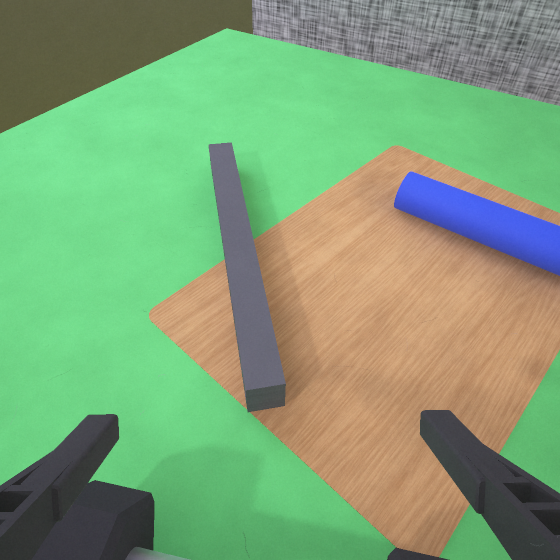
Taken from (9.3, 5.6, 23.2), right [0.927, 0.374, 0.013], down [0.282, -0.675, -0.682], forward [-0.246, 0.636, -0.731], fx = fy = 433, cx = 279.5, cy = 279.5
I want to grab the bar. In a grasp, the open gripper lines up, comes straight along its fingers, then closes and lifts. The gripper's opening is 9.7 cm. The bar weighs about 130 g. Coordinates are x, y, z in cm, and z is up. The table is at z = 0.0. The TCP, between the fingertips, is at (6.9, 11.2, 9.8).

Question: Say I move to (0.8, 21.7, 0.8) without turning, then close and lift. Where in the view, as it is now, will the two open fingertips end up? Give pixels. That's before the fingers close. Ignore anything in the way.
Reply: (174, 311) and (320, 310)

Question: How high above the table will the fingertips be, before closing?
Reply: 0.8 cm

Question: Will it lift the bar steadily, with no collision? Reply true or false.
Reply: true

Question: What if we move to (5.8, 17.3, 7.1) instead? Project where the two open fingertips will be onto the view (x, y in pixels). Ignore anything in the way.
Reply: (194, 327) and (403, 325)

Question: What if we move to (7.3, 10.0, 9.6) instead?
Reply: (107, 471) and (424, 466)

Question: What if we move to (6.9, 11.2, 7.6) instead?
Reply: (134, 453) and (404, 449)

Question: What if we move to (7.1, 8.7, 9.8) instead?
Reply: (72, 508) and (412, 502)

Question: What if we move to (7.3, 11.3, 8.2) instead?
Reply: (143, 450) and (422, 446)

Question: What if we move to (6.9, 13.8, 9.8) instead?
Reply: (163, 362) and (431, 360)

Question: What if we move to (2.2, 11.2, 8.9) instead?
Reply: (16, 389) and (284, 386)
